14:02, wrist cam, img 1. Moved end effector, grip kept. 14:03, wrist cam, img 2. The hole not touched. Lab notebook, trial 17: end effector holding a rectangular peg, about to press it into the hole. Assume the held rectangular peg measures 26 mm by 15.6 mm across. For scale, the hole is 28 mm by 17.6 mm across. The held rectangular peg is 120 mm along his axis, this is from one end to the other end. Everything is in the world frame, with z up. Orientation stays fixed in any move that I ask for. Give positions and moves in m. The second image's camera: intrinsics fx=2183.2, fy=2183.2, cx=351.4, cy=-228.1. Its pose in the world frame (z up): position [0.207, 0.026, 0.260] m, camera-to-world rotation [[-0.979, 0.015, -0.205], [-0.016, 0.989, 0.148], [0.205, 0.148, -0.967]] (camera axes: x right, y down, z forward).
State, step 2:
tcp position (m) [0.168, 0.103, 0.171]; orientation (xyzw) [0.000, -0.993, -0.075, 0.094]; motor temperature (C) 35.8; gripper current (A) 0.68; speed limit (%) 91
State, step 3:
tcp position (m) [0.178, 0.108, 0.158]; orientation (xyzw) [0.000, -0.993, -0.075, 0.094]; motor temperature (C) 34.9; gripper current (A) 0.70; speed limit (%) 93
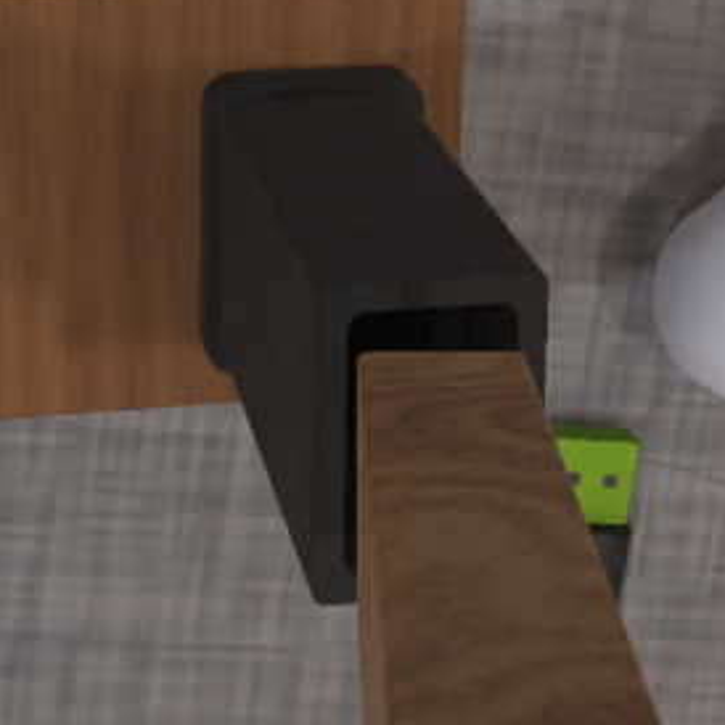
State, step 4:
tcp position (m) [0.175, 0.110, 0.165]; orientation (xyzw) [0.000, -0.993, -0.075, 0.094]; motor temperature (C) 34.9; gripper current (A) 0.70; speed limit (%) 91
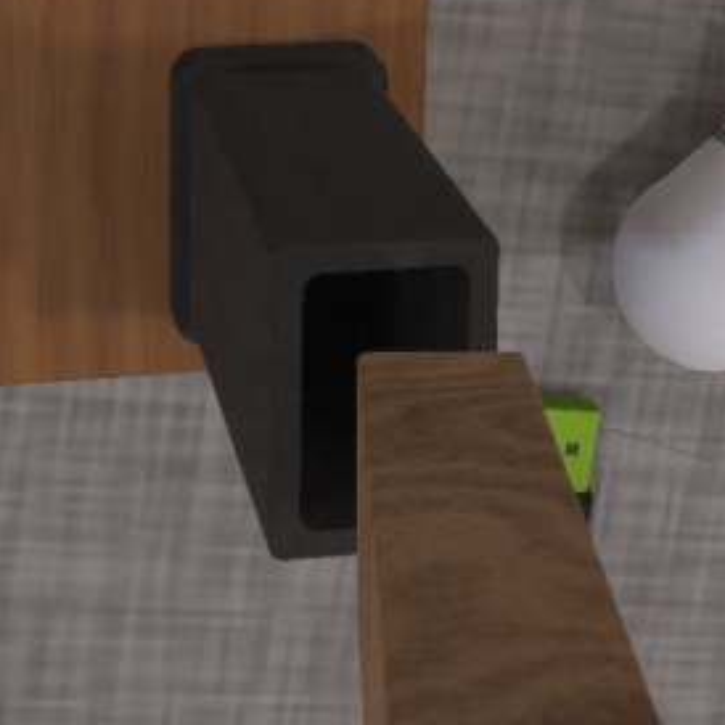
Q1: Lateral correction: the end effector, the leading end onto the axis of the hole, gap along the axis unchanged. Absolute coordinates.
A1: [0.175, 0.112, 0.165]
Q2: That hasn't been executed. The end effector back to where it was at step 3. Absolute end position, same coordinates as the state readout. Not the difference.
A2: [0.178, 0.108, 0.158]
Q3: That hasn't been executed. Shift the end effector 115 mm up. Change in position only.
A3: [0.000, 0.000, 0.115]
